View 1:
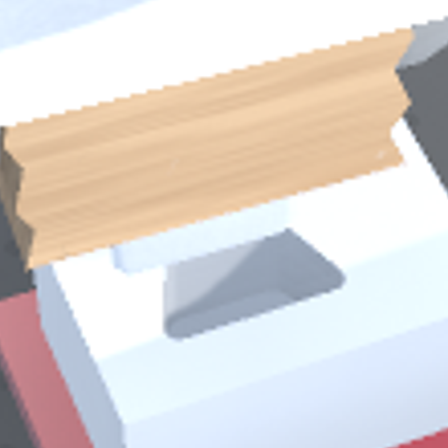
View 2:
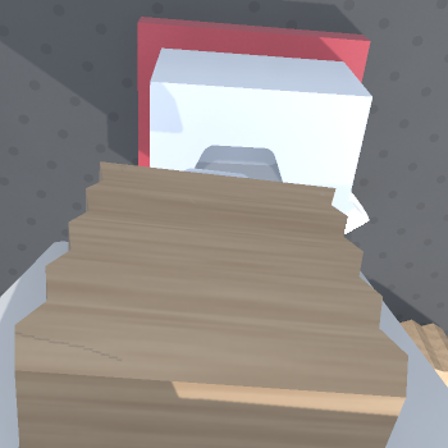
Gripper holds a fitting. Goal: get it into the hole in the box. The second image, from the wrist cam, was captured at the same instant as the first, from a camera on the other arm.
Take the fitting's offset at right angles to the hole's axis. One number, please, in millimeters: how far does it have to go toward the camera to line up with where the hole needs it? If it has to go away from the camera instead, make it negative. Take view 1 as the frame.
-1.1 mm

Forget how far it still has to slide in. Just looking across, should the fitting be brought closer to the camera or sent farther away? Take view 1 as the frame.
farther away

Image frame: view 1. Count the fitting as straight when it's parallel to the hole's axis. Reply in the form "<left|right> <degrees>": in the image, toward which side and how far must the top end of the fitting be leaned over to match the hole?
right 2

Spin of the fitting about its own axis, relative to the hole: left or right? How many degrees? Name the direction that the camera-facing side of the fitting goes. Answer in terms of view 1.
left, 3°

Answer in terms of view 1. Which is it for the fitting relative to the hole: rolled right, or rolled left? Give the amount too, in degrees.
left, 3°
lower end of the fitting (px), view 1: [193, 224]
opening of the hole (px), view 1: [241, 276]
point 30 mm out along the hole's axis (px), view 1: [244, 105]
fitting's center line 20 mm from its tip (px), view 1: [184, 100]
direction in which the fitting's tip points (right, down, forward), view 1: [0.01, 0.53, 0.85]
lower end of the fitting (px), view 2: [214, 190]
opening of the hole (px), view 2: [237, 169]
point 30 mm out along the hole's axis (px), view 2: [245, 252]
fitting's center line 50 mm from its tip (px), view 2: [207, 404]
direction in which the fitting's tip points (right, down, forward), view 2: [-0.04, -0.41, 0.91]
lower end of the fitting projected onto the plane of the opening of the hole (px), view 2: [214, 164]
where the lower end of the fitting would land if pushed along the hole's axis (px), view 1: [195, 283]

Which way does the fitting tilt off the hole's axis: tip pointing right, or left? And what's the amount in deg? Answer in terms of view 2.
right, 1°
